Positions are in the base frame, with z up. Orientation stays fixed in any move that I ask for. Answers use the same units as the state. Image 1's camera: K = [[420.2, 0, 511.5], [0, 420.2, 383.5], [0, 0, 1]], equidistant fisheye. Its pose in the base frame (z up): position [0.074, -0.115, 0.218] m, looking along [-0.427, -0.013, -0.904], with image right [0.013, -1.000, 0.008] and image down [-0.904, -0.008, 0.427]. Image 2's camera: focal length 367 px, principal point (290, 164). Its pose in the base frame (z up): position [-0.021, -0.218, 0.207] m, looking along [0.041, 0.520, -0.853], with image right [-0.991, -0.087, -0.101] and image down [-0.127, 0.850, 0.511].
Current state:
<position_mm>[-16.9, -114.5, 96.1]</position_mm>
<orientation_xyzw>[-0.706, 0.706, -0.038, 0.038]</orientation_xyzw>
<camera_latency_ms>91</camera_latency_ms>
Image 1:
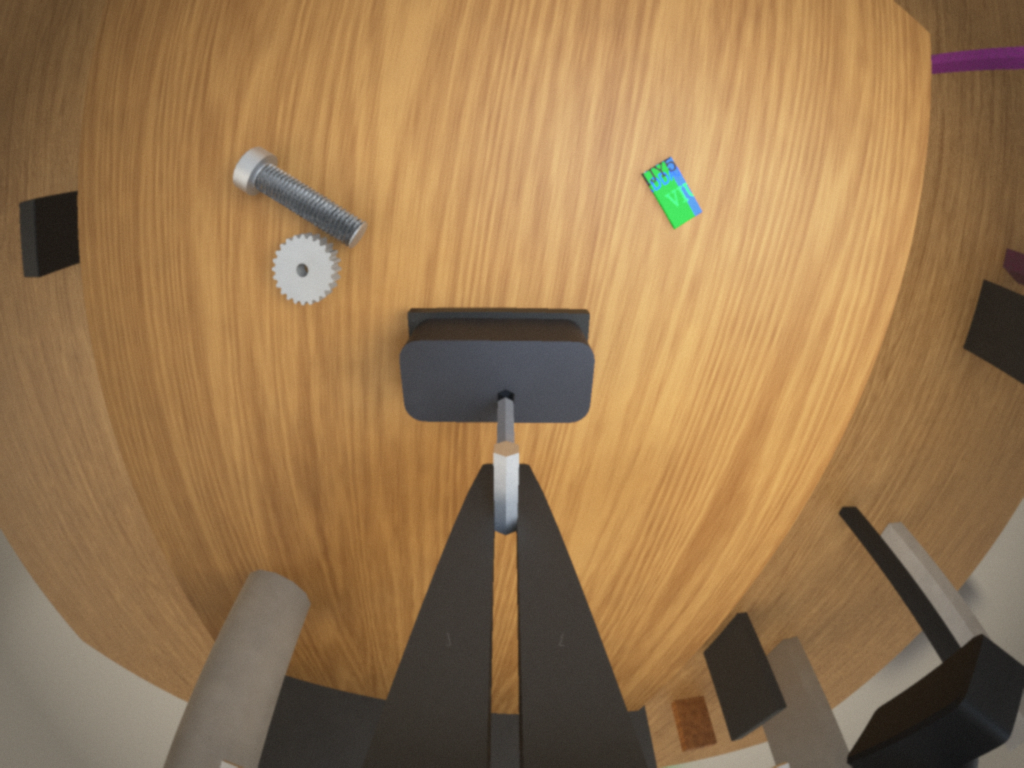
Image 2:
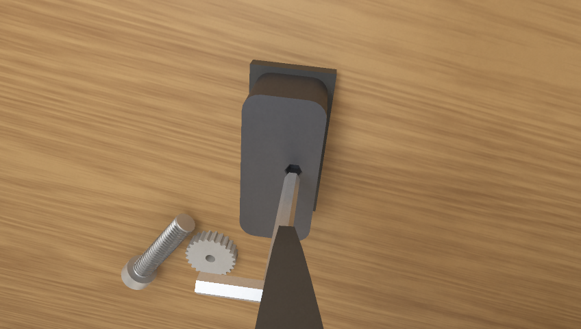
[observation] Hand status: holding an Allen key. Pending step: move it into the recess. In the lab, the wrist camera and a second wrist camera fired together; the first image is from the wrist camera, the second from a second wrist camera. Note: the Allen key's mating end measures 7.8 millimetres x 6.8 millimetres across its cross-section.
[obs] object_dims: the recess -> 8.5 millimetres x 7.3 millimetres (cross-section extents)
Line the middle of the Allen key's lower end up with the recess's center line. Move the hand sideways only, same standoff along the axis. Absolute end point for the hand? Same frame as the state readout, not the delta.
[-16.9, -114.5, 96.1]
